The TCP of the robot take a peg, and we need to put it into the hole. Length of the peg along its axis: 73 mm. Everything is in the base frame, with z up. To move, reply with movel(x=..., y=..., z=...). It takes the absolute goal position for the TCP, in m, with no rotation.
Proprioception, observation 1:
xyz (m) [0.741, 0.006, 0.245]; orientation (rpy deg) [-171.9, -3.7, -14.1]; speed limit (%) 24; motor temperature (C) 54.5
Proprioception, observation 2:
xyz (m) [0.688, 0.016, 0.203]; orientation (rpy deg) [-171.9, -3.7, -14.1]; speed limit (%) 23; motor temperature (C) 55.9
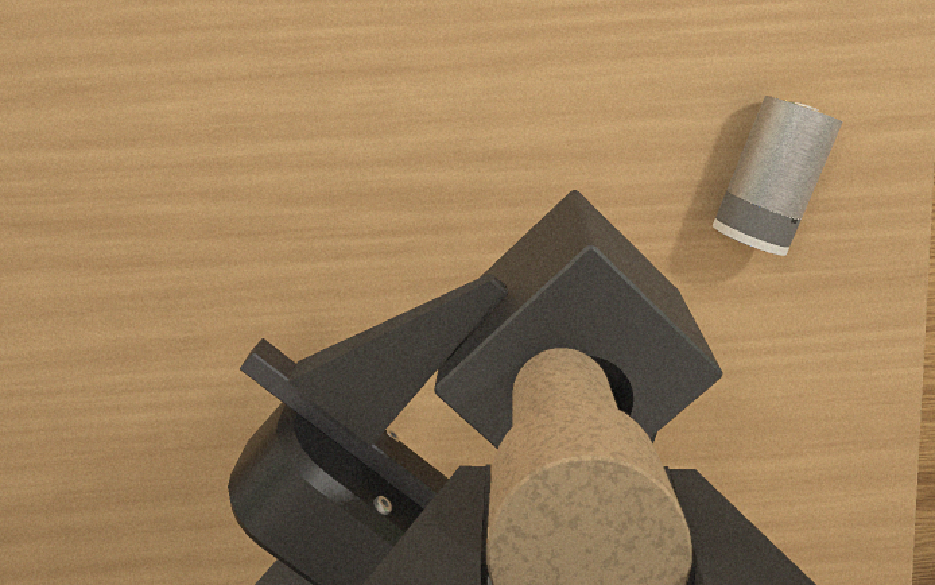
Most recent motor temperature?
55.9 C
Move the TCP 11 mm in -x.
movel(x=0.677, y=0.016, z=0.203)
